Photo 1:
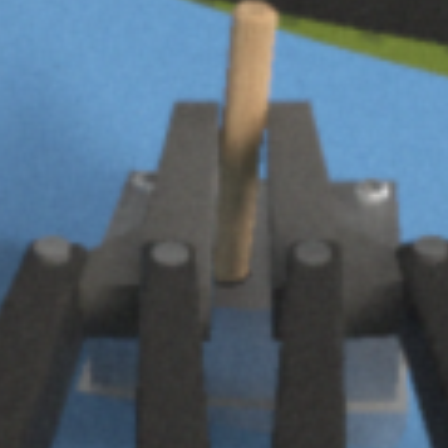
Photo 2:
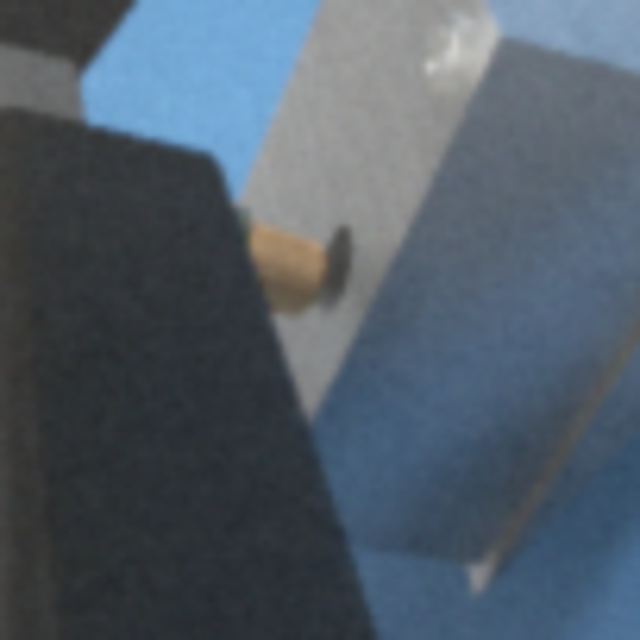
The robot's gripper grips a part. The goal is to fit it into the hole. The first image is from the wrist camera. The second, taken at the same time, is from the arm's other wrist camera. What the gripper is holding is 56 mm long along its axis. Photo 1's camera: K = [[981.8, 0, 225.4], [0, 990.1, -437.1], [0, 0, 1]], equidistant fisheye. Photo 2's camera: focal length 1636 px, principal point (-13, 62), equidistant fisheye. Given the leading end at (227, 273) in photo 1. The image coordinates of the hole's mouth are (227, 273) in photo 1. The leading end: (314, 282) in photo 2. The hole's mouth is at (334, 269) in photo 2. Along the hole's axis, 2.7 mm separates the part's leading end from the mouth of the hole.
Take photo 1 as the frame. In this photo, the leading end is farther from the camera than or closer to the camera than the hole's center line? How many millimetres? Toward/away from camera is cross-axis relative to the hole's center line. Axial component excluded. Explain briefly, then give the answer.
Photo 1: leading end at (227, 273), hole at (227, 273)
Photo 2: leading end at (314, 282), hole at (334, 269)
Let g be the gap along the axis, d the offset away from photo 1's camera, and s the offset to the right in photo 1
s ≈ -0.1 mm
In photo 1 it looks 0.0 mm out along the axis: 0.77 g + 0.64 d = 0.0
In photo 2 it looks 1.6 mm out along the axis: 0.94 g + 0.3 d - 0.16 s = 1.6
Solving: g = 2.7 mm, d = -3.3 mm
Final answer: closer, 3.3 mm
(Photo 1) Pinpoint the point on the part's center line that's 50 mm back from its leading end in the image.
(251, 38)
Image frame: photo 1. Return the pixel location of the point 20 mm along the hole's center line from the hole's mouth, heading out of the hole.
(226, 190)
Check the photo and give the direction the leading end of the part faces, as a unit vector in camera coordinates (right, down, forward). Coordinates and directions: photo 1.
[-0.08, 1.00, -0.04]
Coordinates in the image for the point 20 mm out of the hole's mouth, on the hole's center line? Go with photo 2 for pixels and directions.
(131, 224)
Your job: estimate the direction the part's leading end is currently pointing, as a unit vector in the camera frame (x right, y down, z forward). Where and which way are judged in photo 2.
[0.94, 0.31, 0.13]
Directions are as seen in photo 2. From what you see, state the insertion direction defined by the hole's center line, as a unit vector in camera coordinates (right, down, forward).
[0.97, 0.23, 0.11]
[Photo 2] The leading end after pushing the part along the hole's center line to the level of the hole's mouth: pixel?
(341, 288)
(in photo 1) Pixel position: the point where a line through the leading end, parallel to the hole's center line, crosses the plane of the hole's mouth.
(227, 283)
